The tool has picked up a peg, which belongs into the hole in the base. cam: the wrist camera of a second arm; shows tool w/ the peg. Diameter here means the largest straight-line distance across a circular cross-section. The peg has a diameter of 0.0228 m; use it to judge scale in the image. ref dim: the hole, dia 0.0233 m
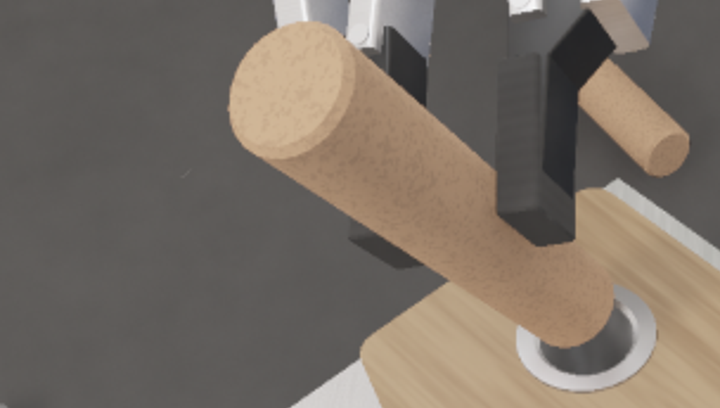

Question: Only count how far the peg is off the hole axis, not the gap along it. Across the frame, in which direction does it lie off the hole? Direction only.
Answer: left

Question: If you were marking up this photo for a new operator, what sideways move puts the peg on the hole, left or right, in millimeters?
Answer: Right, 2.2 mm

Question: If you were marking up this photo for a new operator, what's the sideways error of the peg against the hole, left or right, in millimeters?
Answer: Left, 2.2 mm

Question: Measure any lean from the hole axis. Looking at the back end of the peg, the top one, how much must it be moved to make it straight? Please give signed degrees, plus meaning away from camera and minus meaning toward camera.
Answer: +18°

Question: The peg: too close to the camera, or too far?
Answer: Too far

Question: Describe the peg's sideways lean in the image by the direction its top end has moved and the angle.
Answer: Left, 21°

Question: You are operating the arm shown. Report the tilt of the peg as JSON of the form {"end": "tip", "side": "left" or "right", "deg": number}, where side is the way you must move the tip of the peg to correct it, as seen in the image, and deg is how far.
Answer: {"end": "tip", "side": "left", "deg": 21}
